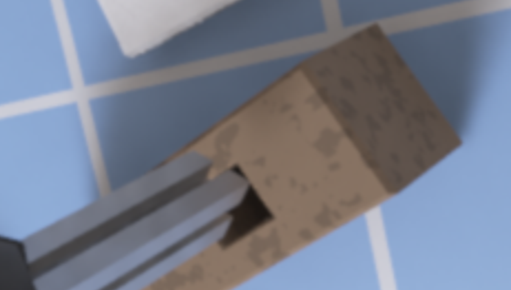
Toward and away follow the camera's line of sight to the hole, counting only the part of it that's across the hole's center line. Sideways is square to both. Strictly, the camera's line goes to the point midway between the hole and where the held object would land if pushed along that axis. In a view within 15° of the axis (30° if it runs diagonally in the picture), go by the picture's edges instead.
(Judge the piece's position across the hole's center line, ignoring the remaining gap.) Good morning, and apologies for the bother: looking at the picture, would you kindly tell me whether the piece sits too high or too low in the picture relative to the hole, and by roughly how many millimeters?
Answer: Too high, by 3 mm
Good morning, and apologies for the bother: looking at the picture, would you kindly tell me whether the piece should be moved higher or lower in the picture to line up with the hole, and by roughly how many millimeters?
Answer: Lower, by 3 mm
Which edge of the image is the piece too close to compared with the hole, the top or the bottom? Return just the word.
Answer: top
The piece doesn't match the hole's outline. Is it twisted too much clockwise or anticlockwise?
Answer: anticlockwise
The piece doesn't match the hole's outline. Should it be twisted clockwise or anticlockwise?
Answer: clockwise
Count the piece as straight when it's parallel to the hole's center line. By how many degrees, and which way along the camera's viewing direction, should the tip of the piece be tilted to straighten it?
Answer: 2° toward the camera
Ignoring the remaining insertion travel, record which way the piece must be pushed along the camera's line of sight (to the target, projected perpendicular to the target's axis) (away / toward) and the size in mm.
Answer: Away, 5 mm
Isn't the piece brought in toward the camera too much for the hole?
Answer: Yes
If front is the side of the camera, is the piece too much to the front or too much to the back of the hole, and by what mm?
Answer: Too much to the front, 5 mm.
